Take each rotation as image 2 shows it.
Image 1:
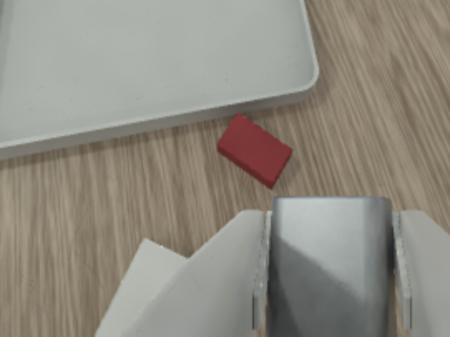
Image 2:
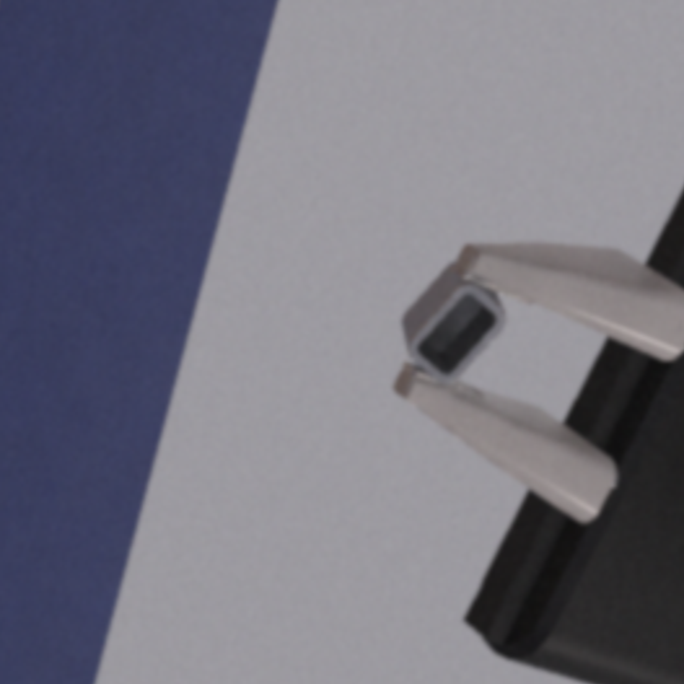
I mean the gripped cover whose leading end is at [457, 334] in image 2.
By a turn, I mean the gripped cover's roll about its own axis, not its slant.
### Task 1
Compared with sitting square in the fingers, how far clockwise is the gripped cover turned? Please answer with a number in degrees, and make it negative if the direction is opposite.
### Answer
15
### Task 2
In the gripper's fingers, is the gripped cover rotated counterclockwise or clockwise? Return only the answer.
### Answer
clockwise
